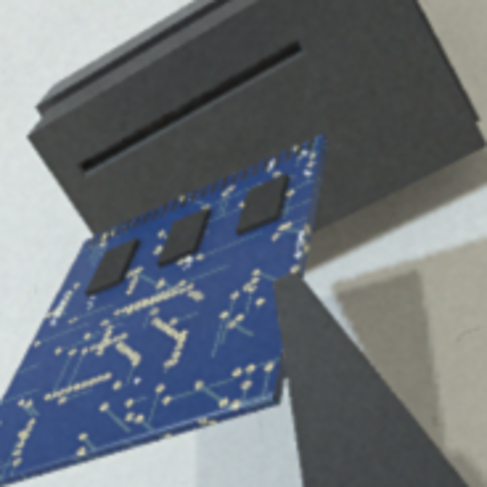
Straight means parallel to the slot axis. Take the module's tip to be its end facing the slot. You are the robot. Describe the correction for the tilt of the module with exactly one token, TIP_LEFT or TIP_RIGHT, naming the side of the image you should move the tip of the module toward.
TIP_LEFT

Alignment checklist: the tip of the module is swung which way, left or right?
right

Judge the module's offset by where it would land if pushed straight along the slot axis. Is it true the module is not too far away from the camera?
No

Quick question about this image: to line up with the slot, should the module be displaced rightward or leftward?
It should be displaced leftward.

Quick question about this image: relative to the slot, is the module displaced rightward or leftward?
It's displaced rightward.

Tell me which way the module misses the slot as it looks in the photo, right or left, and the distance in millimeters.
Right, 5 millimeters

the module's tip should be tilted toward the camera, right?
no

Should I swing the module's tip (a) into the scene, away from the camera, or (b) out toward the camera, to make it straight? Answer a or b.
a
